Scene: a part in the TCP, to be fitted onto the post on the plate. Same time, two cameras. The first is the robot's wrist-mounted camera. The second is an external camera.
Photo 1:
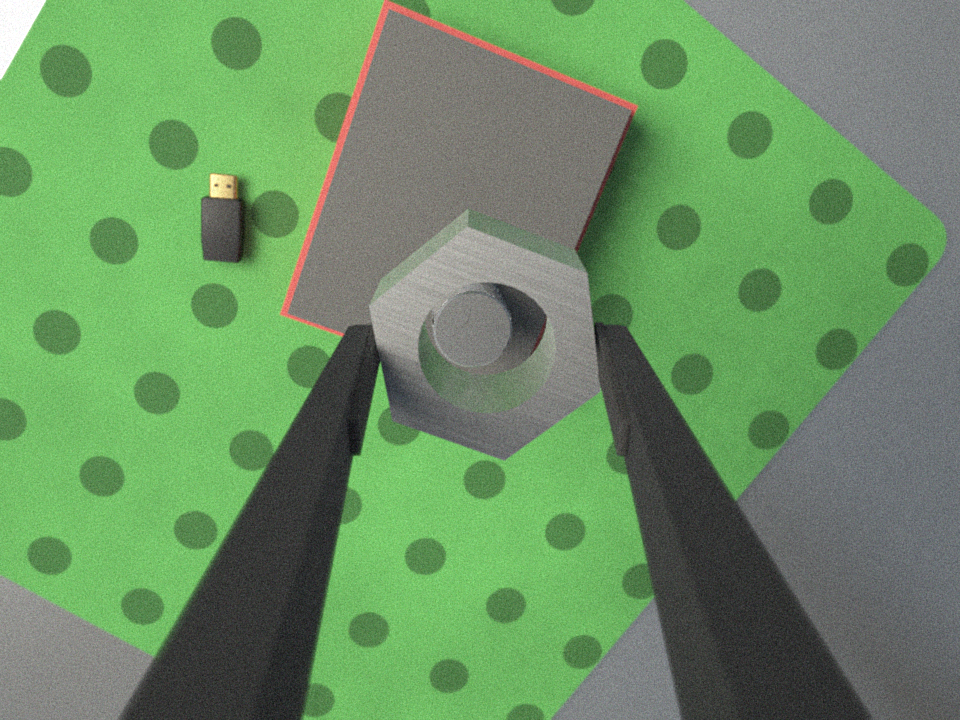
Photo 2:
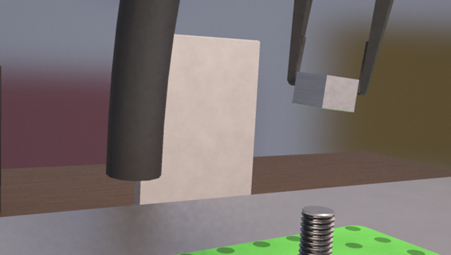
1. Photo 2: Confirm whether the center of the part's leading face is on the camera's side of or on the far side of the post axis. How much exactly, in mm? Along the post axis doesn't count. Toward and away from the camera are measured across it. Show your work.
Photo 2: leading end at (323, 107), post at (318, 210)
Photo 1: leading end at (486, 317), post at (473, 330)
Let g be the gap along the axis, d the offset away from photo 2's camera, and s the offset to the right in photo 2
s ≈ -1.6 mm
In photo 2 it looks 54.6 mm out along the axis: 0.97 g + 0.25 d = 54.6
In photo 1 it looks -1.5 mm out along the axis: 0.25 g + 0.97 d - 0.06 s = -1.5
Solving: g = 60.7 mm, d = -17.3 mm
Answer: 17.3 mm to the camera's side

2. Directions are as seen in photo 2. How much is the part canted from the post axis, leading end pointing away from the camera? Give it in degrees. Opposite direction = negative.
-2

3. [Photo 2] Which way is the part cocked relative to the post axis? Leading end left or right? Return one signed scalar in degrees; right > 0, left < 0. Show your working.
Leading end at (323, 107)
10 mm back along its center line: (326, 89)
If it were straight, that would be at (324, 88)
The difference has a component of 1.5 px right
At about 1.9 px/mm, that's 1.5 / 1.9 = 0.8 mm
Its rear end leans asin(0.8 / 10) = 5° that way, so its leading end points left
Answer: -5

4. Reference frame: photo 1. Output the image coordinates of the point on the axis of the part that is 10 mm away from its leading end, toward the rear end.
(486, 335)

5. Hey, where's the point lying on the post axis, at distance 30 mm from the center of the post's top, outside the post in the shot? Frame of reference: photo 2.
(322, 159)

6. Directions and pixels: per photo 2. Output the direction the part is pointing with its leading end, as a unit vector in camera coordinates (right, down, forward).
[-0.14, 0.99, 0.09]

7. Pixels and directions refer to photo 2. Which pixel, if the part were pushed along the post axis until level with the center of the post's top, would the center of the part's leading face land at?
(314, 217)

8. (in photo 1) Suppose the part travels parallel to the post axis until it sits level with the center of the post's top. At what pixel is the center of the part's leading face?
(466, 259)

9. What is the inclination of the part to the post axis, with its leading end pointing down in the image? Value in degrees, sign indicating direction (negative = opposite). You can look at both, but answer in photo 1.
-3

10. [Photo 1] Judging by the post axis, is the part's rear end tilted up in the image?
no
